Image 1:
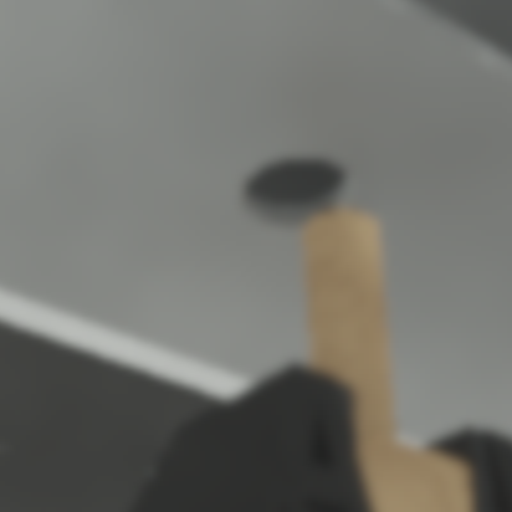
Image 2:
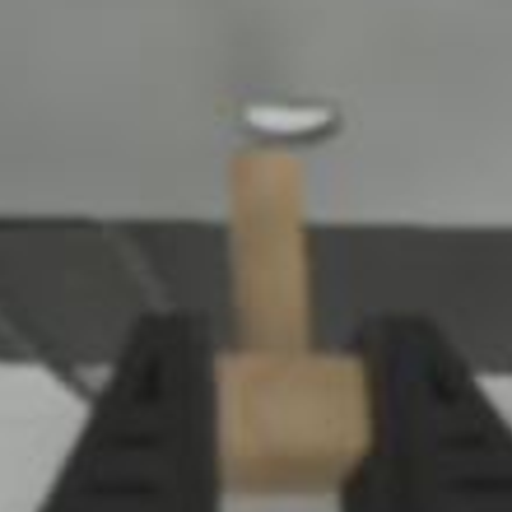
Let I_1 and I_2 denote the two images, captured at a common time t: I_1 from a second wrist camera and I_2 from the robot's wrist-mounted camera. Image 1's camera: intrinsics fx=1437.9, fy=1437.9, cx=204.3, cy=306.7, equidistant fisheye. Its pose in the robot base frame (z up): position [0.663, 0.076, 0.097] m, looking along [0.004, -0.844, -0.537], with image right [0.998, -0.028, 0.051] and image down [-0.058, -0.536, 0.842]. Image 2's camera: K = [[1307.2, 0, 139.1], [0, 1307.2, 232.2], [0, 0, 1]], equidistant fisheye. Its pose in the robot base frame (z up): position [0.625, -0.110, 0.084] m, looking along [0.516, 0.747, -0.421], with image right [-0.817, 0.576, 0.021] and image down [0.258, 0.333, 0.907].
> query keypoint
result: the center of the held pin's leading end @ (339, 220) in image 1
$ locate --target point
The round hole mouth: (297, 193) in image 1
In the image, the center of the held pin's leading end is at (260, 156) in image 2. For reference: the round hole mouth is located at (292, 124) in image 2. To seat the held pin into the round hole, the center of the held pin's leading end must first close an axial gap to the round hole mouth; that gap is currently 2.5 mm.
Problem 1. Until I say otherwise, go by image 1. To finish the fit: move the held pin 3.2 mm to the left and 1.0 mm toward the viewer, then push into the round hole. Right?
Not yet. Tilt the held pin's rear end 2° to the right and 3° toward the viewer, pivoting on its leading end. Then make that move, and slide it straight in.
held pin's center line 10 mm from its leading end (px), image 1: (347, 328)
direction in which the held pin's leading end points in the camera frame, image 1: [-0.02, -0.87, 0.48]
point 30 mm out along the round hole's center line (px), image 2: (317, 448)
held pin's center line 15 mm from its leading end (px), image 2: (270, 307)
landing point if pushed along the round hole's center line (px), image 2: (258, 132)
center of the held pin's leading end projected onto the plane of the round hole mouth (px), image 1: (336, 195)
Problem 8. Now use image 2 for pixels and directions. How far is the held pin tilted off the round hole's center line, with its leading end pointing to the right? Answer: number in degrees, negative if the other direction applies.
0
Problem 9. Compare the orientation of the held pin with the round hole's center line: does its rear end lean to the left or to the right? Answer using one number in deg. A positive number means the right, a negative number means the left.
0
